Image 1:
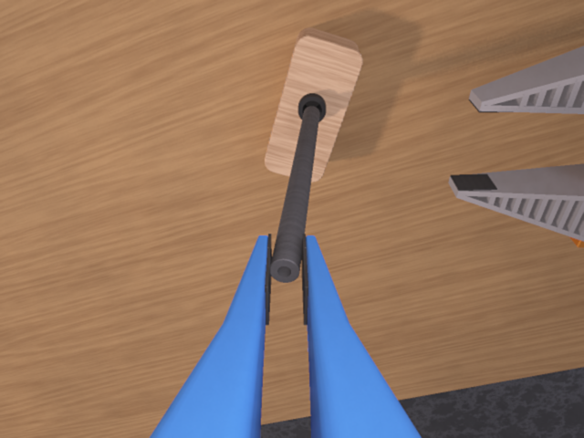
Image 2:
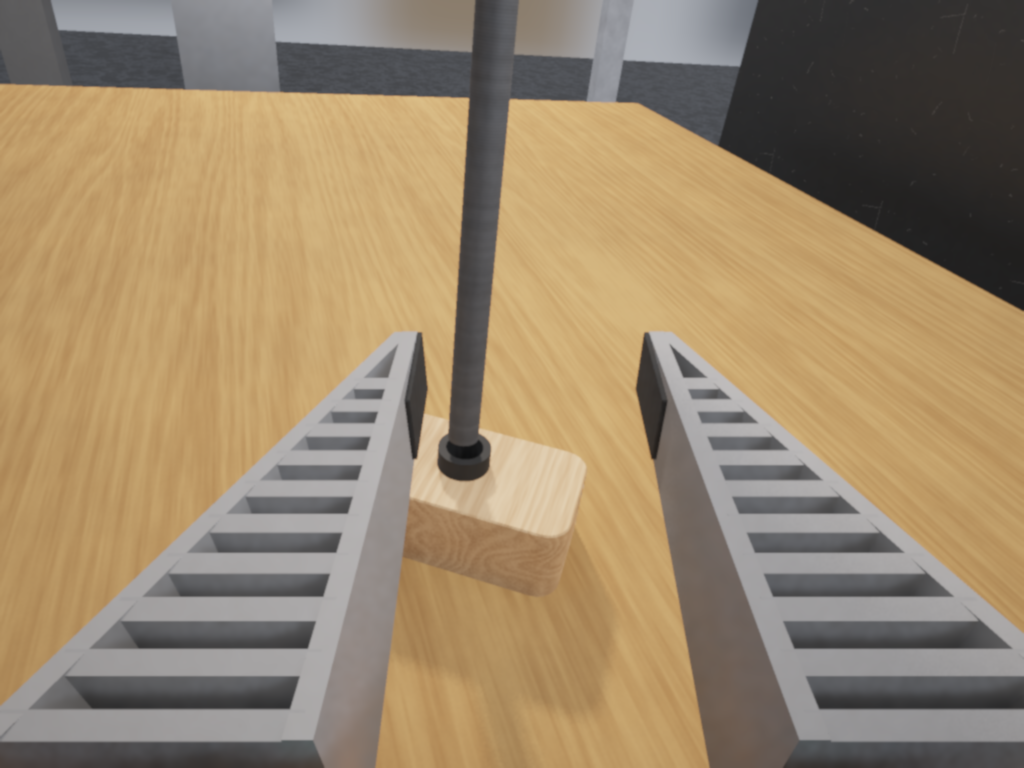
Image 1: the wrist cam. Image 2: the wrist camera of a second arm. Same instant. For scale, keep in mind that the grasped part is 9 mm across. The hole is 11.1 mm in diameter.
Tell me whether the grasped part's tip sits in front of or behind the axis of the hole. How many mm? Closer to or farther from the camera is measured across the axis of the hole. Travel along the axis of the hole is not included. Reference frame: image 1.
1 mm behind

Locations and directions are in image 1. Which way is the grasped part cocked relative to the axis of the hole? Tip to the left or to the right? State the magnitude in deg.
3° right

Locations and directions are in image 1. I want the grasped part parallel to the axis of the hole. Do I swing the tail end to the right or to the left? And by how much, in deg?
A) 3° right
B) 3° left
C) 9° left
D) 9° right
A

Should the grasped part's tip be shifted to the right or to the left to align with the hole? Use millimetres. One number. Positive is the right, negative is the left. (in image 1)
0

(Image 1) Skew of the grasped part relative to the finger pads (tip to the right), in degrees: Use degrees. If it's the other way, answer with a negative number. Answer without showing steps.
6

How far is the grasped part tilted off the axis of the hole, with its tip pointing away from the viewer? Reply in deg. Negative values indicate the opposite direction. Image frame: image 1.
0

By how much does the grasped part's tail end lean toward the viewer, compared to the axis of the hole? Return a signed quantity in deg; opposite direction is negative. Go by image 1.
0
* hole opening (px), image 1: [312, 110]
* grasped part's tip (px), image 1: [311, 114]
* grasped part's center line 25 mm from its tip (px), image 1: [308, 130]
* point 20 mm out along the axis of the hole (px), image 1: [311, 123]
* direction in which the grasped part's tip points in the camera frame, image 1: [0.10, -0.53, 0.84]
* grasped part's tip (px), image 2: [463, 436]
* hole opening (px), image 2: [464, 446]
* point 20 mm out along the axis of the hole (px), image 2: [469, 392]
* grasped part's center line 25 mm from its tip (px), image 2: [468, 363]
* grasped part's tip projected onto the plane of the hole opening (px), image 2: [462, 446]
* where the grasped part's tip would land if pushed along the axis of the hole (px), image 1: [311, 111]
